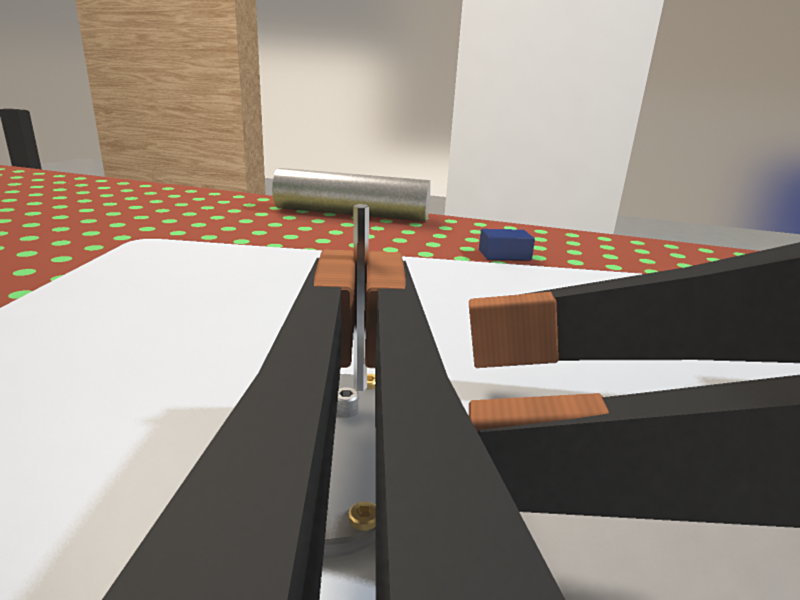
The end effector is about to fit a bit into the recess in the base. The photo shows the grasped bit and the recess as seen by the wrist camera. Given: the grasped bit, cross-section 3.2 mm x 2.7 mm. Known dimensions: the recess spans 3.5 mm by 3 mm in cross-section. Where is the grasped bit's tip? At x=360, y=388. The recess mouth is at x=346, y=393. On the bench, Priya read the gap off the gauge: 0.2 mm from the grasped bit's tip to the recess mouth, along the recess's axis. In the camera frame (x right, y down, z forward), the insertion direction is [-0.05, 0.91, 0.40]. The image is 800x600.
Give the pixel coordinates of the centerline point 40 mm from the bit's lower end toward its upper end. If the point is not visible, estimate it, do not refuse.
x=361, y=224
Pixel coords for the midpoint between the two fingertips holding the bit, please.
x=361, y=286
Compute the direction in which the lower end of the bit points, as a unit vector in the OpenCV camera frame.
[-0.04, 0.91, 0.40]
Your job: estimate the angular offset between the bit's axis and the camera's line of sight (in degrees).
58 degrees
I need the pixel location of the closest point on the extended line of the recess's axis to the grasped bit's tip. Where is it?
x=346, y=392
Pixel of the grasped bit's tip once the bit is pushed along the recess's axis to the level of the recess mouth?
x=360, y=389
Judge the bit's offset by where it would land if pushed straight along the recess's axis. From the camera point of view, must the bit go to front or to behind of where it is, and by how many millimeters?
To front, 1.9 mm
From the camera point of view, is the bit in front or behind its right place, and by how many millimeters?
Behind, 1.9 mm
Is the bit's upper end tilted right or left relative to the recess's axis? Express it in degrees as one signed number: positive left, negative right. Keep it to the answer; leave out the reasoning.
1
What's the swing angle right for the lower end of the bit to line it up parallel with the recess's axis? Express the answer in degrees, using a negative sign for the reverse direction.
-1
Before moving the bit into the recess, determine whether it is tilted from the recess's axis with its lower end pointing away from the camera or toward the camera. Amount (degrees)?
0 degrees
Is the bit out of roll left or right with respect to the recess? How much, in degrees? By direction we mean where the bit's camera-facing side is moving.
Can't tell exactly from this view: probably between 16 degrees left and 16 degrees right. I'd look again from closer, or from another side.
